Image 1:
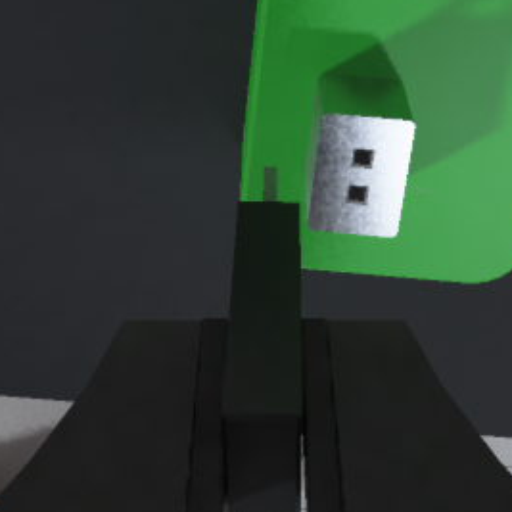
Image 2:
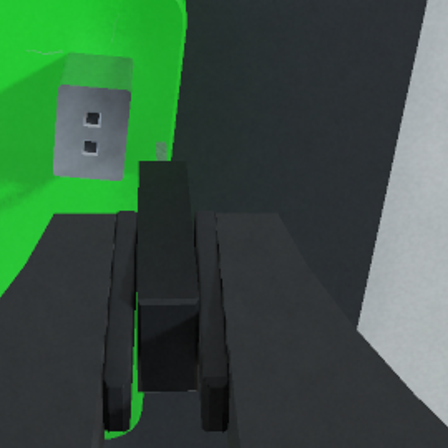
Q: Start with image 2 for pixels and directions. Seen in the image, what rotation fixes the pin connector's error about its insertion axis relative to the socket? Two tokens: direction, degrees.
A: clockwise 6
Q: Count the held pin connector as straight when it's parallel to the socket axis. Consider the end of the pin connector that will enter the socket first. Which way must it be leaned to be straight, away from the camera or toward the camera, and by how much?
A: Toward the camera, 4°
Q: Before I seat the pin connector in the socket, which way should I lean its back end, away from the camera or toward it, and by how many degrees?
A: Away from the camera, by 4 degrees.
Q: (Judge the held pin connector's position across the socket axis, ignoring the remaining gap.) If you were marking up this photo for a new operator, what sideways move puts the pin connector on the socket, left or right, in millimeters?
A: Left, 8 mm
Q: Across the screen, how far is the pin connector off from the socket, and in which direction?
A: 8 mm to the right
